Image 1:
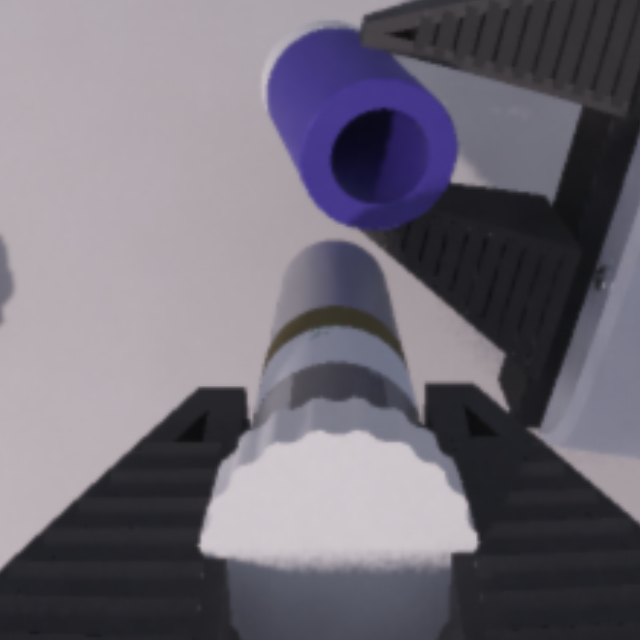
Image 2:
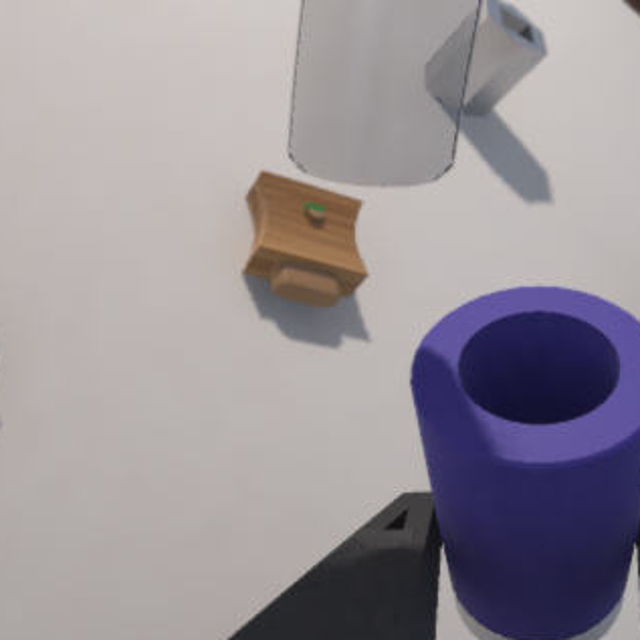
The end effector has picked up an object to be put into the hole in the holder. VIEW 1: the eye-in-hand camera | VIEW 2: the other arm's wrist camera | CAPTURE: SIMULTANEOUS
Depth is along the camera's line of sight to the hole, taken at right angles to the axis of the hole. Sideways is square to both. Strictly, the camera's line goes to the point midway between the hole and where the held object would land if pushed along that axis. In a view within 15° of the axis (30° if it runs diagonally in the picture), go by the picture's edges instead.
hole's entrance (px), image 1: (380, 156)
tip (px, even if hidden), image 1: (333, 290)
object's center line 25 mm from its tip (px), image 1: (334, 336)
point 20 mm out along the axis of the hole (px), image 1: (414, 203)
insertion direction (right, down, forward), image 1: [-0.21, -0.51, 0.83]
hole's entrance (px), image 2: (539, 363)
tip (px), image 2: (369, 164)
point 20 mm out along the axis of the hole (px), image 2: (539, 185)
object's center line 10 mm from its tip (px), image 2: (383, 58)
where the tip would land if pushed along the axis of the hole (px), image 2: (395, 313)
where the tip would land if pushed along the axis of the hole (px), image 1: (311, 240)
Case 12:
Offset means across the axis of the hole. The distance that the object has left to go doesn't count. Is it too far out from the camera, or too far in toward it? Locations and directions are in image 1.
Too far out from the camera, 6.6 mm.
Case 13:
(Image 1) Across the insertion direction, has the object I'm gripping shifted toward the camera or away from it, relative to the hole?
It has shifted away from the camera.
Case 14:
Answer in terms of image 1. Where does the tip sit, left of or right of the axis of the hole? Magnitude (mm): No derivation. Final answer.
16.0 mm left
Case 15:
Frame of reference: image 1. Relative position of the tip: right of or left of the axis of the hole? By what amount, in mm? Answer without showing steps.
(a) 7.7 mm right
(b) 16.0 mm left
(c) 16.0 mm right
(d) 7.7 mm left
b
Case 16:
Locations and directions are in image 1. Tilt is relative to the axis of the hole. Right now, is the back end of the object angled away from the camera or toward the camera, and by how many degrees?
Toward the camera, 18 degrees
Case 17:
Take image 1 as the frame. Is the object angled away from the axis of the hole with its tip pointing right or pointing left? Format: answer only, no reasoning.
right
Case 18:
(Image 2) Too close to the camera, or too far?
Too far.
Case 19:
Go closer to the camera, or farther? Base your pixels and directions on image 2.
Closer.
